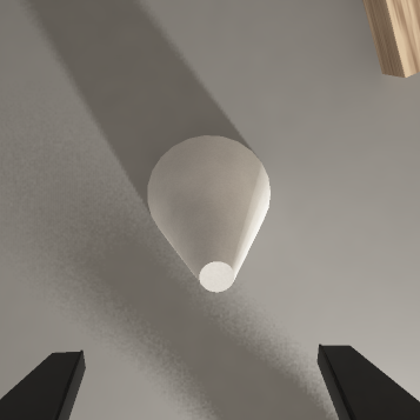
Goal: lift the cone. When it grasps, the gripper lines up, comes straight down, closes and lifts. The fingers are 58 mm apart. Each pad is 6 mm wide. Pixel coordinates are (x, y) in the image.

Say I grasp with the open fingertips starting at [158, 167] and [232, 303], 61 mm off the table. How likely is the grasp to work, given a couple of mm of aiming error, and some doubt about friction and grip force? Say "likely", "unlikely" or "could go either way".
could go either way
